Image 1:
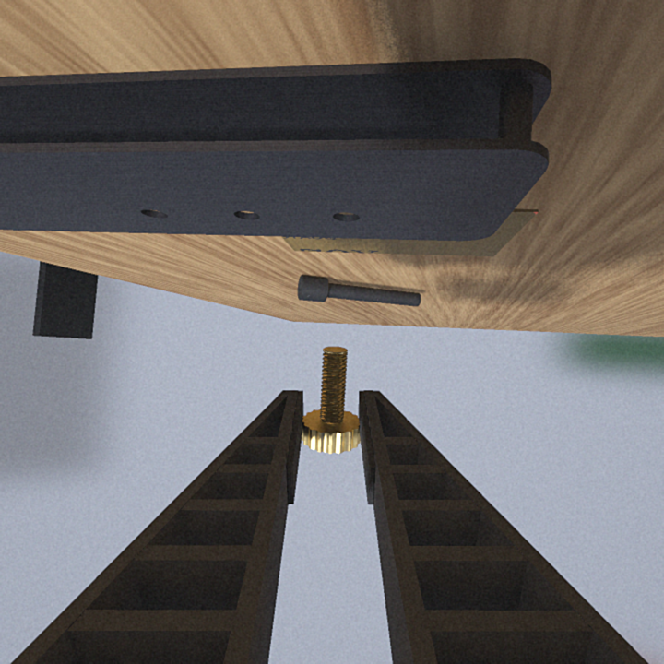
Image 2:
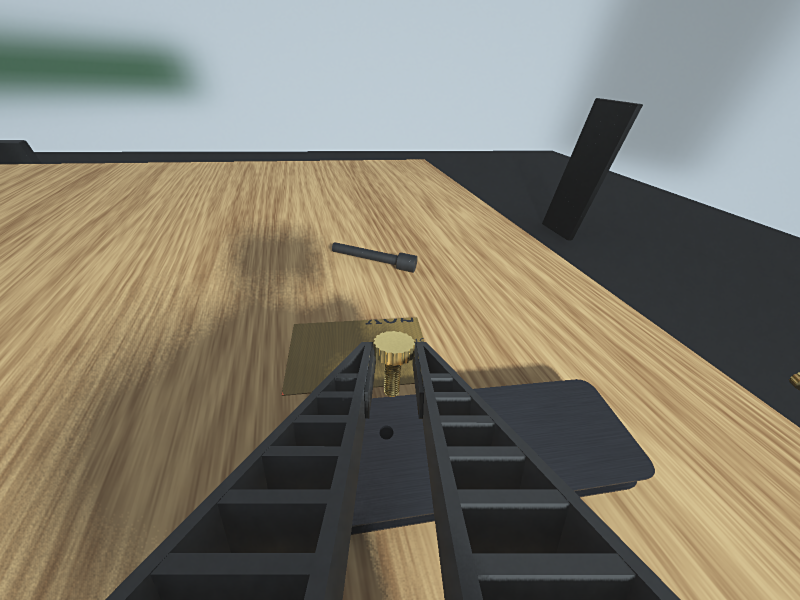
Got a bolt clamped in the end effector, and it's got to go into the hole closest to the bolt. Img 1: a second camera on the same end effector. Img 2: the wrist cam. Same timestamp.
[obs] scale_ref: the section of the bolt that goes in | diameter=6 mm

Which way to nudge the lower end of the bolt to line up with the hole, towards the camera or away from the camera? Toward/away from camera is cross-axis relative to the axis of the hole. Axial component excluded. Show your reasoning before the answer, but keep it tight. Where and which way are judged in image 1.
Image 1: leading end at [335, 349], hole at [346, 217]
Image 2: leading end at [391, 391], hole at [386, 432]
Let g be the gap along the axis, d the offset away from image 1's camera, and s the offset to the right in image 1
s ≈ -0.6 mm
In image 1 it looks 29.4 mm out along the axis: 0.95 g + 0.32 d = 29.4
In image 2 it looks 14.1 mm out along the axis: 0.42 g + 0.9 d - 0.08 s = 14.1
Solving: g = 30.5 mm, d = 1.4 mm
Final answer: Towards

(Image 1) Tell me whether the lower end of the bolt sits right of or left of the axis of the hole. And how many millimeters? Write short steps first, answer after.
Leading end at [335, 349], hole at [346, 217]
Gap along the axis ≈ 30.6 mm
Pushed straight in, it lands at [343, 218]
Its miss has a component of 2.4 px left
Scale that way ≈ 4.29 px/mm
Offset = 2.4 / 4.29 = 0.6 mm
Final answer: Left, 0.6 mm

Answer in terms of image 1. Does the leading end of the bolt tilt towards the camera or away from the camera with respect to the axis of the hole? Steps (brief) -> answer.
If it were straight, the bolt would be seen about 89° from end-on
It's seen about 105° from end-on
Its tail end leans 105 - 89 = 16° away from the camera, so its leading end points towards the camera
Final answer: Towards

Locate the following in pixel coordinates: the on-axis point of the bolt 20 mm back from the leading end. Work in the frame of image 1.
[331, 429]

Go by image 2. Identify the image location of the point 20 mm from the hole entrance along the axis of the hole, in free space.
[388, 409]

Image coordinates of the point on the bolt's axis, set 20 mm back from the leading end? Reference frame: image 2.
[393, 347]

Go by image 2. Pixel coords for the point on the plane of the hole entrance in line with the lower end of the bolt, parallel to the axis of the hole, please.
[387, 429]

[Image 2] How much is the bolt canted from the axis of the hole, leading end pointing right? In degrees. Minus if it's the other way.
2
